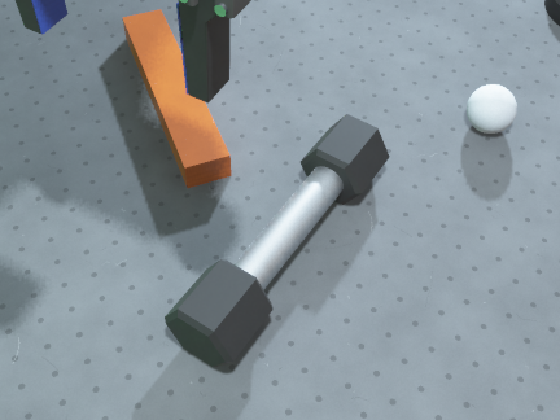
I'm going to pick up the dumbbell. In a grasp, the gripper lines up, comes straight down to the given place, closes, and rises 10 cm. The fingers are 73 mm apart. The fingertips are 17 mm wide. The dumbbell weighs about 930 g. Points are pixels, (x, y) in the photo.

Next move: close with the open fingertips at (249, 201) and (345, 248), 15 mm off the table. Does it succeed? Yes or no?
Yes
